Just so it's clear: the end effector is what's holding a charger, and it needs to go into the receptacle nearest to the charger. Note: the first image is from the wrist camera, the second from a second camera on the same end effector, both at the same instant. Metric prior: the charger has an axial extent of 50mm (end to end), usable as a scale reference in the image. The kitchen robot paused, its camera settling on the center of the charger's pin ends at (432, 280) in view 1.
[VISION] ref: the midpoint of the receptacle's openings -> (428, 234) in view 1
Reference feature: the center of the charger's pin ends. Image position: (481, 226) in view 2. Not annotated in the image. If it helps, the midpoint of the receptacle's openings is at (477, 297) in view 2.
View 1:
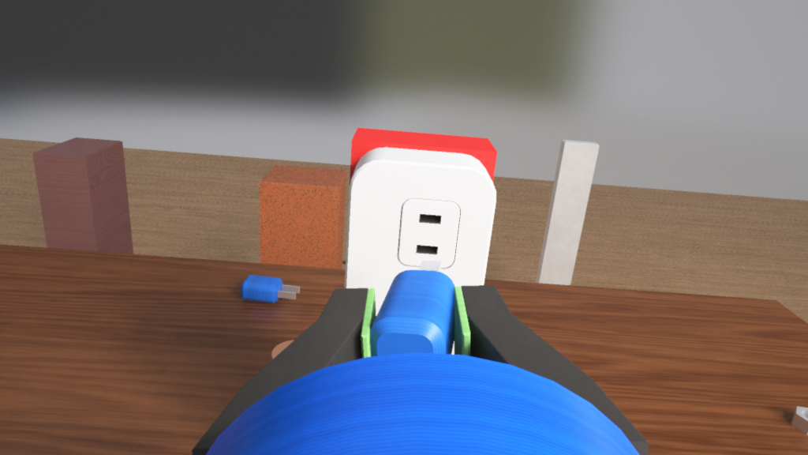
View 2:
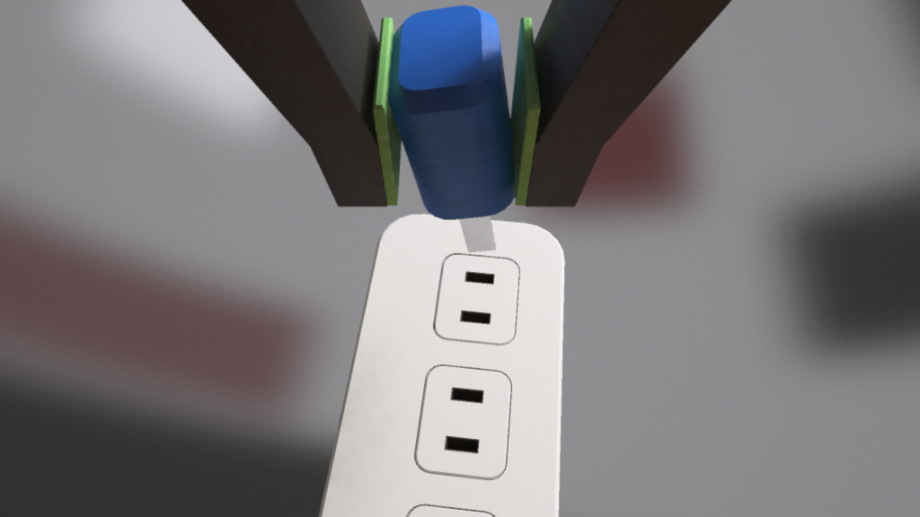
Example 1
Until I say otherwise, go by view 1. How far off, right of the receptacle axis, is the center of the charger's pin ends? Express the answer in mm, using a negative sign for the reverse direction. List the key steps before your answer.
Tip at (432, 280), receptacle at (428, 234)
Gap along the axis ≈ 36.8 mm
Pushed straight in, it lands at (428, 238)
Its miss has a component of 0.6 px left
Scale that way ≈ 2.6 px/mm
Offset = 0.6 / 2.6 = 0.2 mm
Answer: -0.2
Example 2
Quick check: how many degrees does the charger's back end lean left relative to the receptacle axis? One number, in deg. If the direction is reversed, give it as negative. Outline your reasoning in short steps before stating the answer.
Tip at (432, 280)
30 mm back along its center line: (418, 326)
If it were straight, that would be at (436, 328)
The difference has a component of 18.2 px left
At about 3.67 px/mm, that's 18.2 / 3.67 = 5.0 mm
Its back end leans asin(5.0 / 30) = 10° that way, so its tip points right
Answer: 10
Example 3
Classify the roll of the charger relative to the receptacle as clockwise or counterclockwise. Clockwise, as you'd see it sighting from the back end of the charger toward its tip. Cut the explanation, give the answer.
counterclockwise
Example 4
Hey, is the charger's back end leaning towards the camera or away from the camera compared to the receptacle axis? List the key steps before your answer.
Tip at (432, 280)
30 mm back along its center line: (418, 326)
If it were straight, that would be at (436, 328)
The difference has a component of 2.6 px towards the camera
At about 3.22 px/mm, that's 2.6 / 3.22 = 0.8 mm
Its back end leans asin(0.8 / 30) = 2° that way, so its tip points away from the camera
Answer: towards
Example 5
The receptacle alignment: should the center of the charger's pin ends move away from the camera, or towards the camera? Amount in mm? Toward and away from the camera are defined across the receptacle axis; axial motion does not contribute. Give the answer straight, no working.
1.8 mm towards
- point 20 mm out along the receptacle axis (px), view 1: (430, 255)
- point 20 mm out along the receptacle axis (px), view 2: (479, 259)
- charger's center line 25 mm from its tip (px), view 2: (464, 152)
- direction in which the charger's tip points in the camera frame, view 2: [0.17, 0.54, 0.83]
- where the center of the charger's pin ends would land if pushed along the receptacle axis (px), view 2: (477, 302)
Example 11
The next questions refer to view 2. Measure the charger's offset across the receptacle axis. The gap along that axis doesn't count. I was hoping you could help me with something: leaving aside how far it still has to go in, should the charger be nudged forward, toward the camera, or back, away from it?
back
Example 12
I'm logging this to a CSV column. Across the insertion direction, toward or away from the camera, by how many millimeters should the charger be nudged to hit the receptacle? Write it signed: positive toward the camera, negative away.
-1.8
